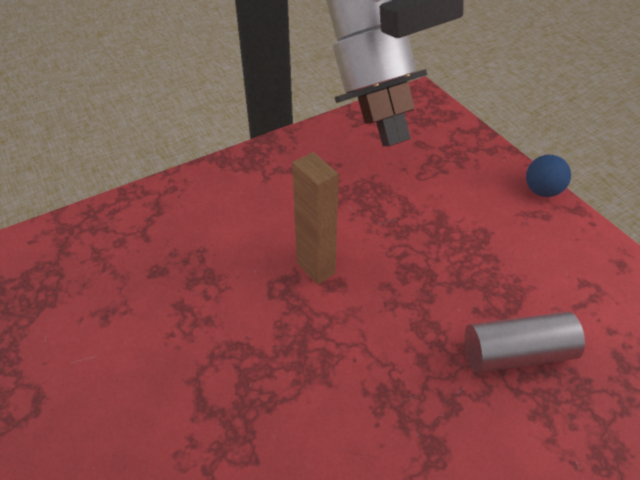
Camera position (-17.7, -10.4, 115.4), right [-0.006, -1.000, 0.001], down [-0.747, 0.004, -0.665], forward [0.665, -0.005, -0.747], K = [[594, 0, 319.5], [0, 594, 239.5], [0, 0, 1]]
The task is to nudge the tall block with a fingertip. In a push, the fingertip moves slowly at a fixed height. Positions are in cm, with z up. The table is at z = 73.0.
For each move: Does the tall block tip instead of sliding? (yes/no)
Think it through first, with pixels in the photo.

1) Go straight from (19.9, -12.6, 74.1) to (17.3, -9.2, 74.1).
Center of mass: (315, 222)
Path: (340, 232) to (303, 253)
The push is 1.1 cm up, and the edge of the base is 1.2 cm past the center of mass.
Tipping takes table friction over about 1.1, and most tables have less.
Answer: no
